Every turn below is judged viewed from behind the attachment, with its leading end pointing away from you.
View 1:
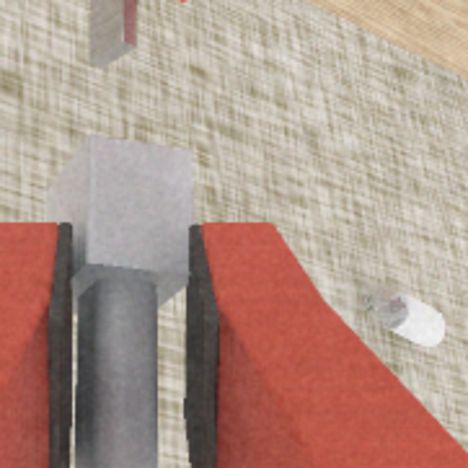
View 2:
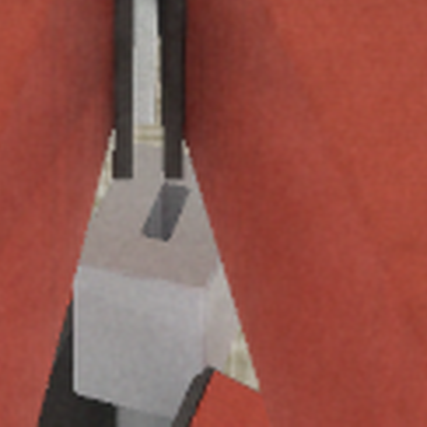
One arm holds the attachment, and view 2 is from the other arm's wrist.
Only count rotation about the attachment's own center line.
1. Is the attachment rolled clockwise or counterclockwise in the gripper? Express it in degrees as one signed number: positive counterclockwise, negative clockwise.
-19
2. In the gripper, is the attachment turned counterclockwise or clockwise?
Clockwise
